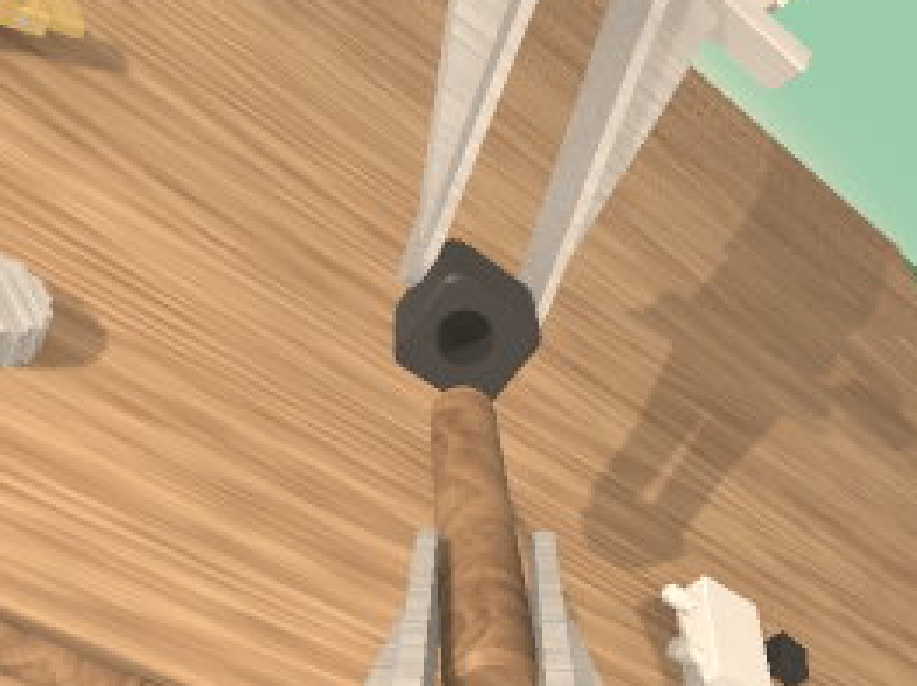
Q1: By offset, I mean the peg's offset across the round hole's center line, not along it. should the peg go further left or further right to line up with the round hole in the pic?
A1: further right
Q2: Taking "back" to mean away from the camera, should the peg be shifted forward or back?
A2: back
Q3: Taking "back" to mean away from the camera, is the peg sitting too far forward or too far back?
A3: too far forward
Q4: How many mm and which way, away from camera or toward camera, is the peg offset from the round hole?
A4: 1 mm toward the camera.
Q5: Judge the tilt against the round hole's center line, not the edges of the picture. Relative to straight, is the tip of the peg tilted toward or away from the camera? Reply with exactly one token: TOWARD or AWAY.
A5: AWAY
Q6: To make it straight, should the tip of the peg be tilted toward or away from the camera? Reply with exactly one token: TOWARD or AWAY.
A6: TOWARD
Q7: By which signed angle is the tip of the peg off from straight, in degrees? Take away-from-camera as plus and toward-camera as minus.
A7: +5°
